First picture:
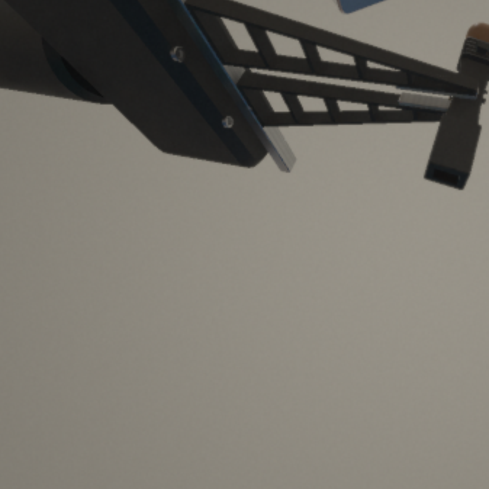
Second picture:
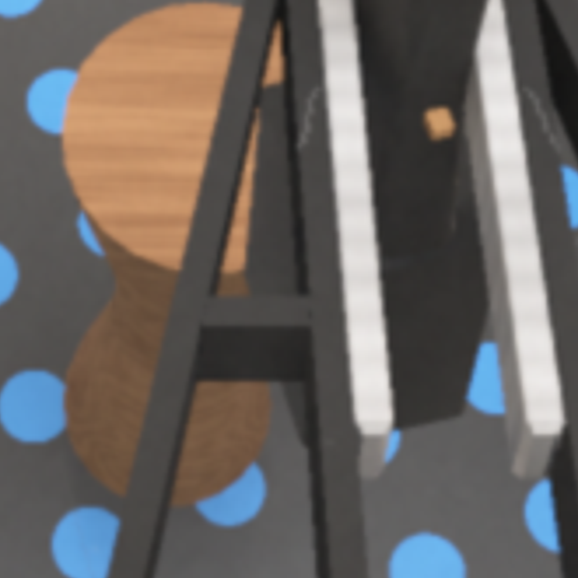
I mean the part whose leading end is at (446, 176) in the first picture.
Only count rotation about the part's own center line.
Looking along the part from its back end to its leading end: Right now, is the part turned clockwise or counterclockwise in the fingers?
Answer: counterclockwise
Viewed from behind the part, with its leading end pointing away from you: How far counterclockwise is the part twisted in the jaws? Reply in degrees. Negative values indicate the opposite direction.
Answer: 14
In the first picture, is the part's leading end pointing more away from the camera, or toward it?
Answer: toward
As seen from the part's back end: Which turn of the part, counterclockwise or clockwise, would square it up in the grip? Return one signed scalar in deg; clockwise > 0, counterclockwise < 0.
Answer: 14
